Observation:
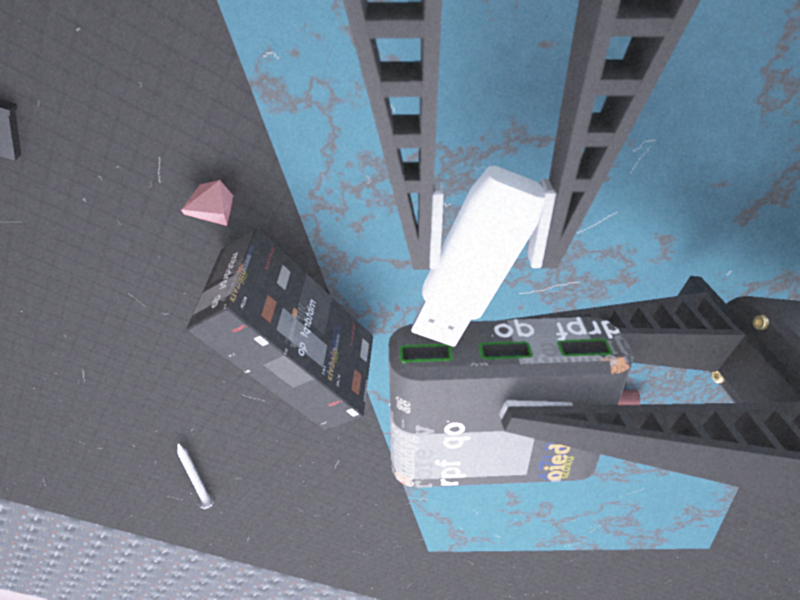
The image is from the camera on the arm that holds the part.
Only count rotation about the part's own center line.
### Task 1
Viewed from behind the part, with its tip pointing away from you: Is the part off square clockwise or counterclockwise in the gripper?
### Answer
clockwise
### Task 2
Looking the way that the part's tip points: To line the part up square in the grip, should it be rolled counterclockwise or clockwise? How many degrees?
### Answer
counterclockwise, 8.5°
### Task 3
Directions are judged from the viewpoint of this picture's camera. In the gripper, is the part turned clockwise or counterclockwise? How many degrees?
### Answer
clockwise, 8.5°
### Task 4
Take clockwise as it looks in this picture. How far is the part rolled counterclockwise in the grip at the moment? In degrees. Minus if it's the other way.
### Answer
-8.5
